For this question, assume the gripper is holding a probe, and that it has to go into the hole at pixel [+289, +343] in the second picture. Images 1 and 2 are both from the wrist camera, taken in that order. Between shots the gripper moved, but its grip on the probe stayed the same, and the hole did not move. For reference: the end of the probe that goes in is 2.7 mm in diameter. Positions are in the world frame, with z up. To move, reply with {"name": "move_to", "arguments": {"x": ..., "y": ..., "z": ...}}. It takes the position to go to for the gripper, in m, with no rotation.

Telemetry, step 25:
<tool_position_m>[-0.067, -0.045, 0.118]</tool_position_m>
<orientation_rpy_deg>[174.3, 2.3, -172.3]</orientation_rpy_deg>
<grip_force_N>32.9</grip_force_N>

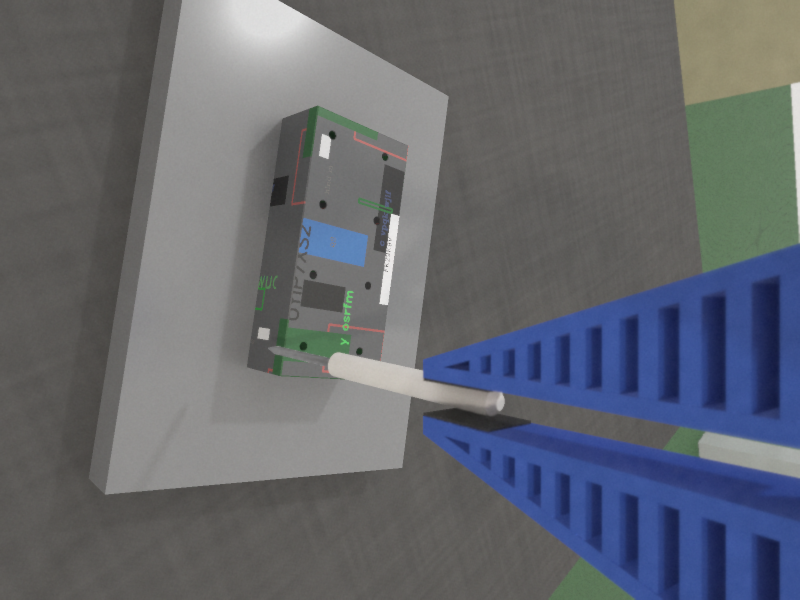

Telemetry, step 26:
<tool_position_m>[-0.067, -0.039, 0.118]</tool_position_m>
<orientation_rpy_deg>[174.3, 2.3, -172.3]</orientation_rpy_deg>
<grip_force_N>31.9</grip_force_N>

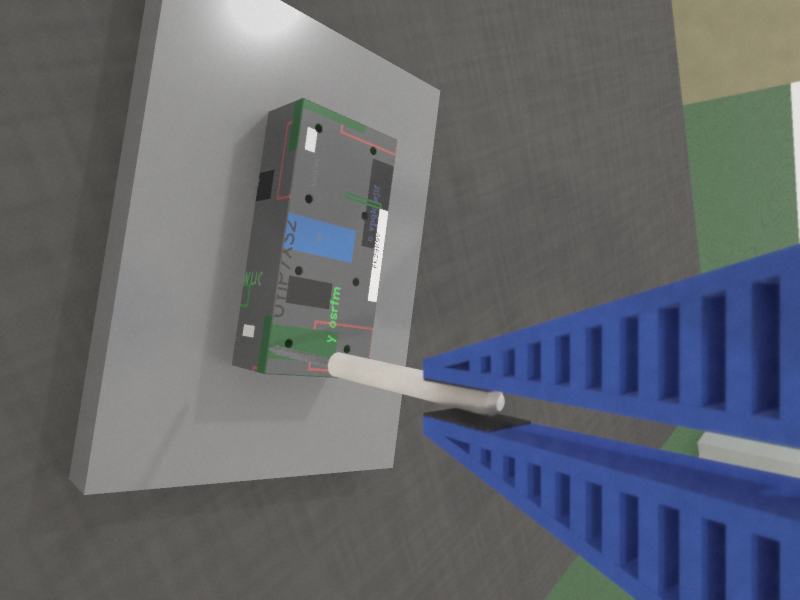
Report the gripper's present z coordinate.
0.118

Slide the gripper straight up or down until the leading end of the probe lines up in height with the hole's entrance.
{"name": "move_to", "arguments": {"x": -0.067, "y": -0.039, "z": 0.116}}

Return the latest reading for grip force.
31.9 N

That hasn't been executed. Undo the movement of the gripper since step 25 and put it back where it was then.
{"name": "move_to", "arguments": {"x": -0.067, "y": -0.045, "z": 0.118}}
